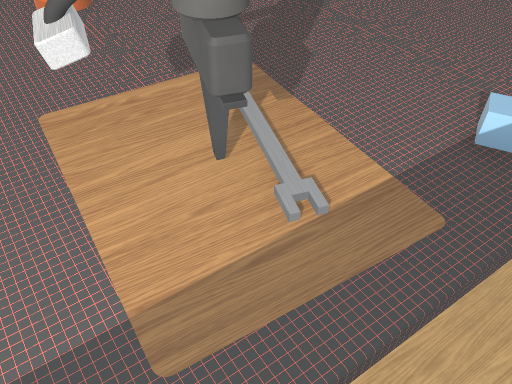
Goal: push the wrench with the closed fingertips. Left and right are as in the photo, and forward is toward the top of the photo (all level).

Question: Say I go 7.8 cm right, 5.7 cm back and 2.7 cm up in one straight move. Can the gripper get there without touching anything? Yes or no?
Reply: Yes
